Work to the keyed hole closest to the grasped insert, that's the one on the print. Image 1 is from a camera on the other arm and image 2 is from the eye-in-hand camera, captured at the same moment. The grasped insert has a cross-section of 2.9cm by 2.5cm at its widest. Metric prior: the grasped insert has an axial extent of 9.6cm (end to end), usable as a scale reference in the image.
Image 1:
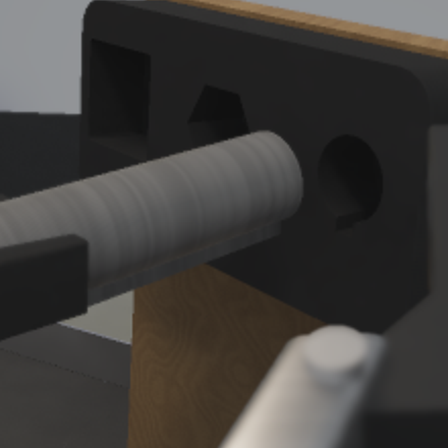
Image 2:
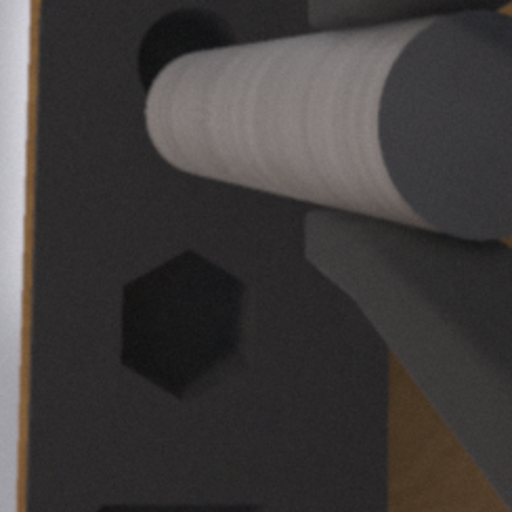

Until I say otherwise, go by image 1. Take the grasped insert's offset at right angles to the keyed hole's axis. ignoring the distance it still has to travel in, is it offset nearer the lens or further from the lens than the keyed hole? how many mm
further from the lens, 10.1 mm
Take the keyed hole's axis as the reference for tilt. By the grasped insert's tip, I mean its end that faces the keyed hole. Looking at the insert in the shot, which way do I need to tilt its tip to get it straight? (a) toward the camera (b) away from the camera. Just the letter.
b
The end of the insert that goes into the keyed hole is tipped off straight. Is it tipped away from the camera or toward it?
toward
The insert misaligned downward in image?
No
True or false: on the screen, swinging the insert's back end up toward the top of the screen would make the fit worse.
False
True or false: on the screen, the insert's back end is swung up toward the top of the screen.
False
